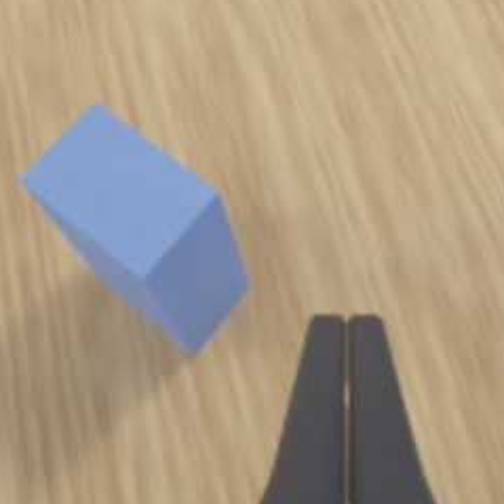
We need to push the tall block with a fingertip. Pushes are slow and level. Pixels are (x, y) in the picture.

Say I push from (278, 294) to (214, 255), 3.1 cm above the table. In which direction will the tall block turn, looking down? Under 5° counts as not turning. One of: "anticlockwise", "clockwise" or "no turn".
anticlockwise

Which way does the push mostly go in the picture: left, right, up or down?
left
